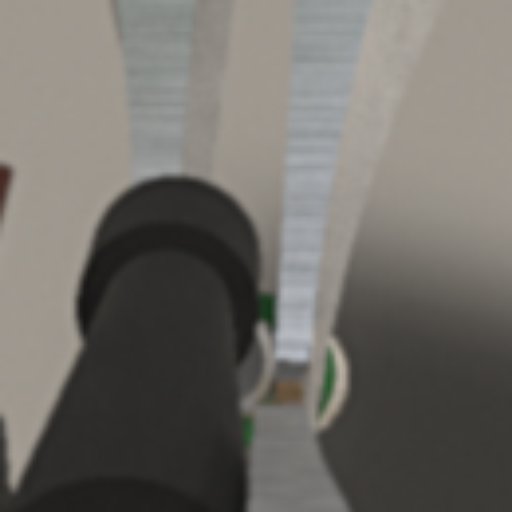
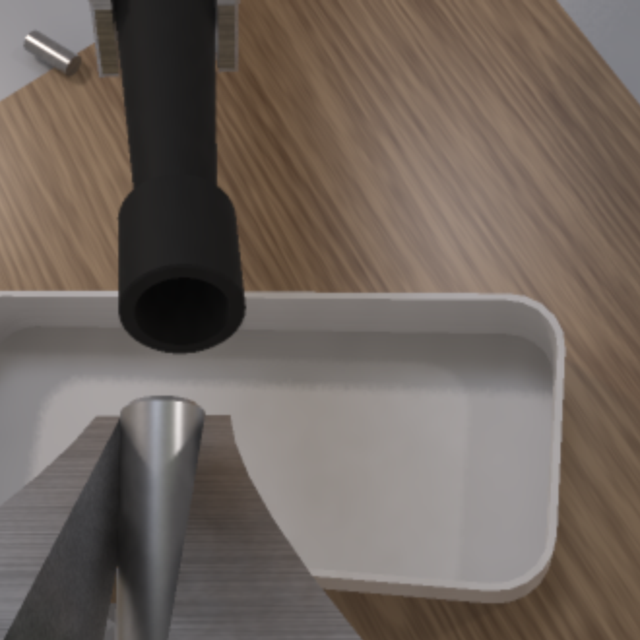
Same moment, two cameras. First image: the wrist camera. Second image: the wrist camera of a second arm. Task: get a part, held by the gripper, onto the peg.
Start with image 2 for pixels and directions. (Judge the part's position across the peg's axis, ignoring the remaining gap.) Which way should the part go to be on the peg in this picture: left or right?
left
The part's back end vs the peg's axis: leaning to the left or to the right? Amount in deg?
left, 2.6 degrees
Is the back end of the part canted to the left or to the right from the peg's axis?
left
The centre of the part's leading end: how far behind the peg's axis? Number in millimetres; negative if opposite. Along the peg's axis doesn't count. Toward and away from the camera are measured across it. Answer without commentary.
-10
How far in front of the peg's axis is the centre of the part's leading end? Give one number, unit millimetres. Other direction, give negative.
10
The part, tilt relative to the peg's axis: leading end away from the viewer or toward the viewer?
toward
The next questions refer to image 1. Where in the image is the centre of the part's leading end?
(176, 257)
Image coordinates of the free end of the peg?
(218, 360)
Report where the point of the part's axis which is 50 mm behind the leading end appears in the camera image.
(147, 434)
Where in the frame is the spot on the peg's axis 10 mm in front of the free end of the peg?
(208, 358)
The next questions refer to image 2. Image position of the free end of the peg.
(163, 406)
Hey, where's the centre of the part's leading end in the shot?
(182, 312)
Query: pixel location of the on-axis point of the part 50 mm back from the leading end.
(169, 90)
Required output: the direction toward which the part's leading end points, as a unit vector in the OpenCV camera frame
[0.08, 0.82, -0.57]
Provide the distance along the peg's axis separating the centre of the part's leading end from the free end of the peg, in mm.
10 mm
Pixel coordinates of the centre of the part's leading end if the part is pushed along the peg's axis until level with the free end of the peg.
(182, 382)
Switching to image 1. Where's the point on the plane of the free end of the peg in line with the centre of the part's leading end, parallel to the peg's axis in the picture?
(187, 264)
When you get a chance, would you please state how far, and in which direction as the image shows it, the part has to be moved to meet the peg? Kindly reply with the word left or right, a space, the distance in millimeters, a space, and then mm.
right 3 mm
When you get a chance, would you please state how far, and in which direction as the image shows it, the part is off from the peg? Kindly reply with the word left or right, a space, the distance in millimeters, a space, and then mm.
left 3 mm
